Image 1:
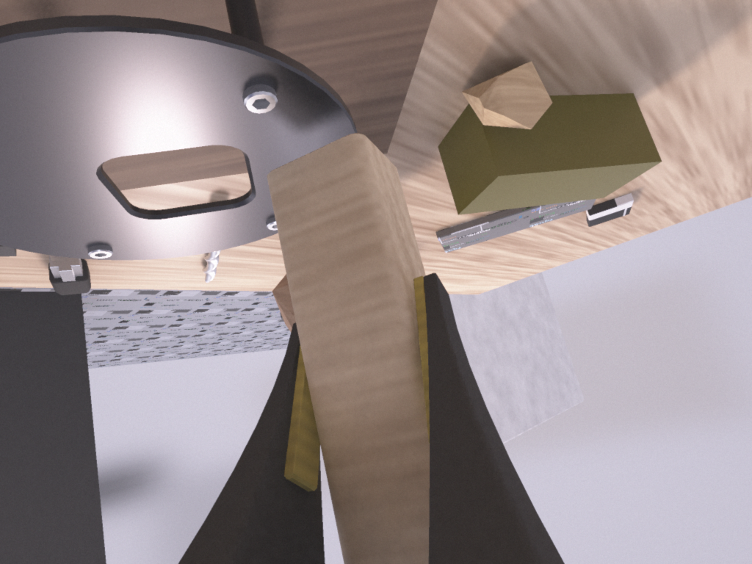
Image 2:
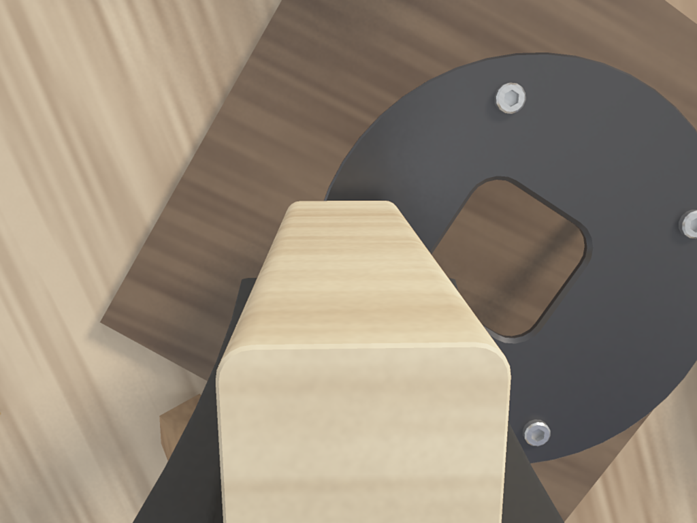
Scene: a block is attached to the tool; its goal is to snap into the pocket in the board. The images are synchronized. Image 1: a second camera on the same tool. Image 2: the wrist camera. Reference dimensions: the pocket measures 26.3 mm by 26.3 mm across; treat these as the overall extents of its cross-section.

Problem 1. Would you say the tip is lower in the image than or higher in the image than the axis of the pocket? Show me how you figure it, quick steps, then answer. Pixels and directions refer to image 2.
Tip at [342, 255], pocket at [506, 262]
Gap along the axis ≈ 9.0 mm
Pushed straight in, it lands at [341, 245]
Its miss has a component of 18.3 px up in the image
Scale that way ≈ 5.05 px/mm
Offset = 18.3 / 5.05 = 3.6 mm
So: higher
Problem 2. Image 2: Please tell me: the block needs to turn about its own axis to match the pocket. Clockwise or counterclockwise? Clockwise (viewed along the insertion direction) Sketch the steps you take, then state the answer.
Across its tip, its midline runs from [287, 256] to [397, 255]
Matched to the pocket, that would run from [295, 227] to [389, 283]
So it's rolled about 32° counterclockwise
So: clockwise
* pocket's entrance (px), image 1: [185, 186]
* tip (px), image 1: [335, 172]
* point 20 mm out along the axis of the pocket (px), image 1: [199, 276]
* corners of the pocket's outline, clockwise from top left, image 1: [90, 163], [241, 143], [254, 203], [139, 221]
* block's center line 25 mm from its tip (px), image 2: [346, 296]
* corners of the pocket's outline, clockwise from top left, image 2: [490, 168], [600, 241], [521, 349], [413, 283]
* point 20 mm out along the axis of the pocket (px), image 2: [541, 291]
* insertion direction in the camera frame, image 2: [-0.03, -0.23, 0.97]
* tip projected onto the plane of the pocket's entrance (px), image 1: [325, 130]
